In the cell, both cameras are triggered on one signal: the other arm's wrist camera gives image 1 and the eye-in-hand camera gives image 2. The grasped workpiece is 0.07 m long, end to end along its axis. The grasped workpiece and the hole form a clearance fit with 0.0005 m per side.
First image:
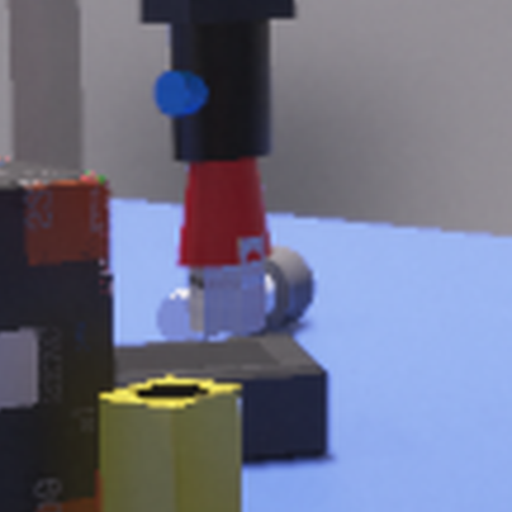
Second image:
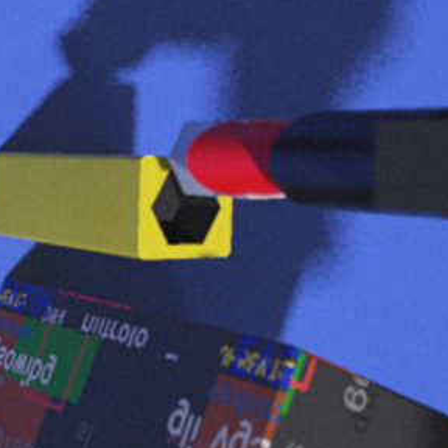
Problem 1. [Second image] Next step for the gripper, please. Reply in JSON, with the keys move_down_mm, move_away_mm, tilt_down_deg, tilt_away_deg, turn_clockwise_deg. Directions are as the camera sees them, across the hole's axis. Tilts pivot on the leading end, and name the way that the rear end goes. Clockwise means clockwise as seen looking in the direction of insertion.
{"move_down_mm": 6.1, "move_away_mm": 4.1, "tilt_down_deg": 0, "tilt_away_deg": 0, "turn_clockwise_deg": 2}
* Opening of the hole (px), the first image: (170, 391)
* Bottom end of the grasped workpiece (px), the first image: (227, 329)
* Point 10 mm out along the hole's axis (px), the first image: (168, 314)
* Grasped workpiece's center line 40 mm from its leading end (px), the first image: (220, 12)
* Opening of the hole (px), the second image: (186, 207)
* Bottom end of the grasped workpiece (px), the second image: (200, 157)
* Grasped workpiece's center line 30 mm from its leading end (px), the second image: (391, 161)
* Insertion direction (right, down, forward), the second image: [-0.55, -0.05, 0.84]
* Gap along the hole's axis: 8 mm
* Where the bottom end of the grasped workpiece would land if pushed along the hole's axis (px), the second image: (161, 156)
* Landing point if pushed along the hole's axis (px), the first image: (228, 390)
